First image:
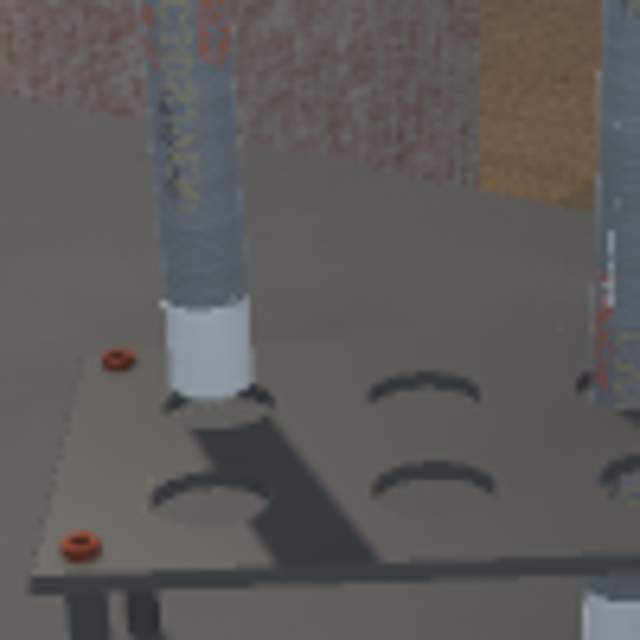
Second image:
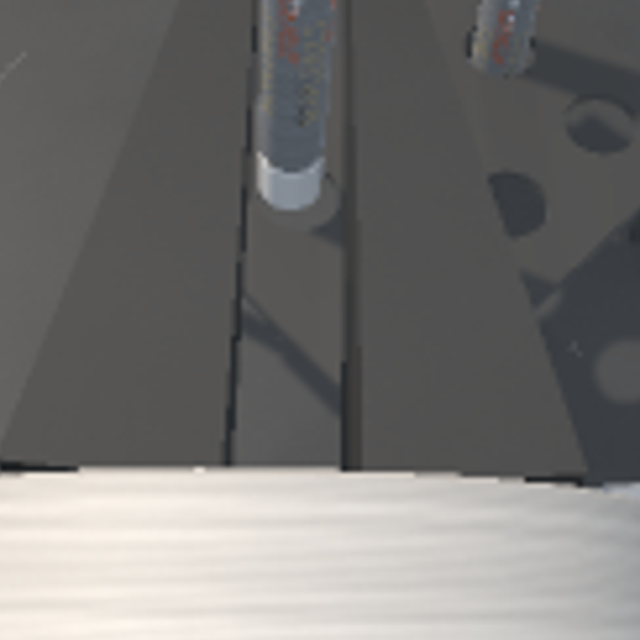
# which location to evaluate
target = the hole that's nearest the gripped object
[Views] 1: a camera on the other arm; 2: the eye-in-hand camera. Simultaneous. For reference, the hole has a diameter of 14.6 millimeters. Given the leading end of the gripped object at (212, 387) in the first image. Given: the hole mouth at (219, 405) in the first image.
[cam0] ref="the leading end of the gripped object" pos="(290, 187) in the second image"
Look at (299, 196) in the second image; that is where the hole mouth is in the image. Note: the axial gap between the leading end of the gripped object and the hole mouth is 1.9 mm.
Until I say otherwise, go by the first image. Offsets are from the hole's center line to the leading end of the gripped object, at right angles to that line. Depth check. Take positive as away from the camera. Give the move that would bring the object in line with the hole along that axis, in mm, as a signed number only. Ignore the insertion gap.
-1.6

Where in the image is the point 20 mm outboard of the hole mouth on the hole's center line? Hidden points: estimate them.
(208, 259)

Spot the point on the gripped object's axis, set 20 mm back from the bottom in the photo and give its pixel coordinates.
(201, 240)

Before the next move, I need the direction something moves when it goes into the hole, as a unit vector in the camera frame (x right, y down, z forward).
[0.09, 0.86, 0.51]

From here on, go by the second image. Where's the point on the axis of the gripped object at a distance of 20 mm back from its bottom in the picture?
(293, 123)

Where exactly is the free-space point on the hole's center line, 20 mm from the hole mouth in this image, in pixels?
(302, 133)

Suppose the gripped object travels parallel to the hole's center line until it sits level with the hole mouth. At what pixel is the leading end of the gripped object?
(289, 193)

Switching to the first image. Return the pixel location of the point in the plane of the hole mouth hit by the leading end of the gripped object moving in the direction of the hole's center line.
(213, 400)
